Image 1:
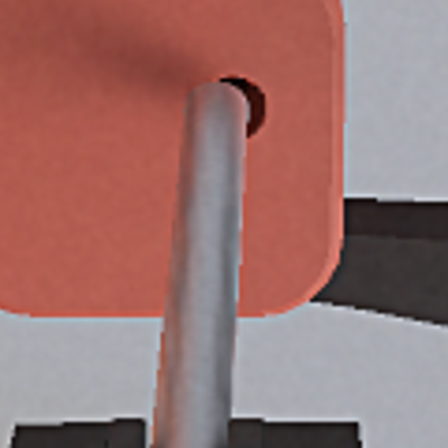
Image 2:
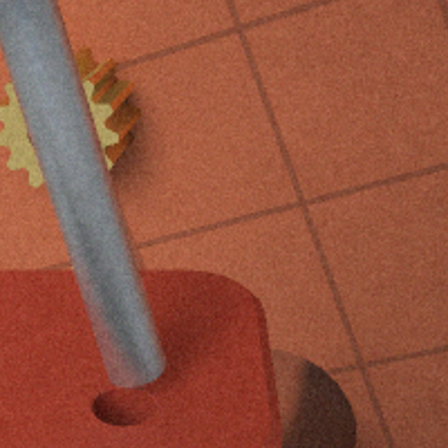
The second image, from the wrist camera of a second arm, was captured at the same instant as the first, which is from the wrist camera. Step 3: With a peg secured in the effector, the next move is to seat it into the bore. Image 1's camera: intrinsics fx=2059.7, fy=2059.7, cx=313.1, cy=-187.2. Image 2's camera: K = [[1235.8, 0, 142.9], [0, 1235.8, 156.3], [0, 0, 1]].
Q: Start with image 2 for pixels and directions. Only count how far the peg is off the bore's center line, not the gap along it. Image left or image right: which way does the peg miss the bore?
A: Image right
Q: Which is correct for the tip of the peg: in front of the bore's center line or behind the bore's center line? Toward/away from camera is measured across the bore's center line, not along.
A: Behind
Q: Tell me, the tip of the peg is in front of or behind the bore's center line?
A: Behind
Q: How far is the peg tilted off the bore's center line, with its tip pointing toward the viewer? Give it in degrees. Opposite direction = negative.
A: 1
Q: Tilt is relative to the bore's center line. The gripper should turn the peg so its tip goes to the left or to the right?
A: So the tip goes to the left.
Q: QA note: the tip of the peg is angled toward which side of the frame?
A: Right
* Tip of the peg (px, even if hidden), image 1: (216, 101)
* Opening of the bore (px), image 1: (232, 108)
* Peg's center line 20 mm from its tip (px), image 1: (202, 279)
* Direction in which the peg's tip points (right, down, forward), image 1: [0.00, -0.45, 0.89]
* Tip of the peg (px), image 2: (140, 377)
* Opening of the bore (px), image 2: (124, 405)
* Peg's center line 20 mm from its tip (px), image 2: (68, 150)
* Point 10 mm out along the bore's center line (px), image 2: (123, 294)
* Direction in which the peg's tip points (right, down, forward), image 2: [0.26, 0.88, 0.39]
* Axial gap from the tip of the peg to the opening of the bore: 1.8 mm
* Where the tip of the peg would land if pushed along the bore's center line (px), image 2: (140, 396)
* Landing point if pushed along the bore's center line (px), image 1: (217, 92)
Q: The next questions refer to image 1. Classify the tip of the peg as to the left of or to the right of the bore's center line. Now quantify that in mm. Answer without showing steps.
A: Left, 1.2 mm
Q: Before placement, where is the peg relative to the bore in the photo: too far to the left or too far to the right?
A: It's too far to the left.
